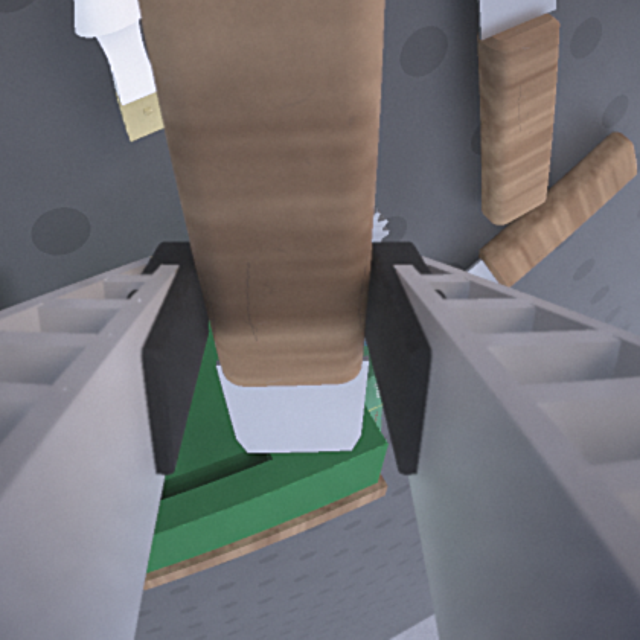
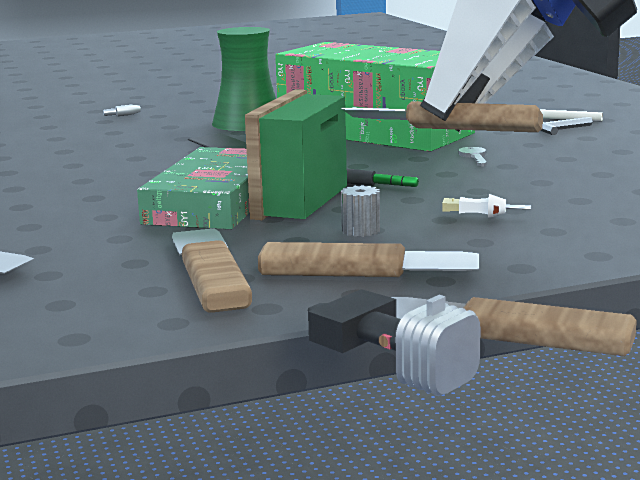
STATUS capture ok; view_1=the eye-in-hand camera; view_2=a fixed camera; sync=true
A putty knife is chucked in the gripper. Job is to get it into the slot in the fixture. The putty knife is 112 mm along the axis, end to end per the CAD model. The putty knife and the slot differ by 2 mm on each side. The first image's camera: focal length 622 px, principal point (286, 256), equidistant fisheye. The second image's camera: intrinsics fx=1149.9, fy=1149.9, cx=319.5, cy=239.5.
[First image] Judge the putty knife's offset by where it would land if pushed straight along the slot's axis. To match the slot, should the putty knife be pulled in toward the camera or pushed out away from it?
Pushed out
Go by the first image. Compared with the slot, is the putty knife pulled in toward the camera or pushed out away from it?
Pulled in
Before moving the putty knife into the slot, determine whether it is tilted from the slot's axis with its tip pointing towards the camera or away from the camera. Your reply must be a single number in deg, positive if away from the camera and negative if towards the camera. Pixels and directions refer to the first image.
1
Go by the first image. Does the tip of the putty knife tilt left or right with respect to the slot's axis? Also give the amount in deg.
2 degrees right
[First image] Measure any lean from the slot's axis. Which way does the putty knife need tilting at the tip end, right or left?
Left
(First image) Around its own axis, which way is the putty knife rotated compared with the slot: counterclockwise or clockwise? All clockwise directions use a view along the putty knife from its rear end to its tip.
Clockwise
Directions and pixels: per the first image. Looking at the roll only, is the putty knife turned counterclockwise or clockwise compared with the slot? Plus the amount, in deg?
24 degrees clockwise
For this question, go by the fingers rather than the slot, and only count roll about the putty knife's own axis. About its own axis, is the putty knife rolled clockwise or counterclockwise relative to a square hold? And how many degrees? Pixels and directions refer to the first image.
0 degrees
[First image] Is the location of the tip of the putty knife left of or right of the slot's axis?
Right
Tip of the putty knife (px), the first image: (299, 450)
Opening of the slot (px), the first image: (213, 472)
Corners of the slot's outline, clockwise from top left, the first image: (154, 483), (265, 443), (273, 459), (160, 500)
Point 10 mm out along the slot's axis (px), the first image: (208, 455)
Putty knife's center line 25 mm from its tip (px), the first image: (295, 397)
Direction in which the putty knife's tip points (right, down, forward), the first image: [0.05, 0.67, 0.74]
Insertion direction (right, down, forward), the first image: [0.02, 0.69, 0.72]
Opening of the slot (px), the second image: (329, 122)
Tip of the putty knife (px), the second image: (347, 112)
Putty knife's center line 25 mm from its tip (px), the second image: (388, 114)
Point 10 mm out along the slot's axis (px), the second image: (345, 123)
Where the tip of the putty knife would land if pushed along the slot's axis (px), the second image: (317, 111)
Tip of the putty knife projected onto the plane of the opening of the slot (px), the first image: (299, 482)
